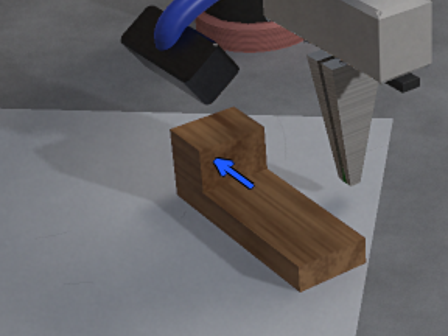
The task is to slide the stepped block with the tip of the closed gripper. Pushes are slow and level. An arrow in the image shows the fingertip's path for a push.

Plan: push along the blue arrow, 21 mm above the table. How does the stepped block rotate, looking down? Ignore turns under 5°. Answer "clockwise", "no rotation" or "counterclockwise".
no rotation
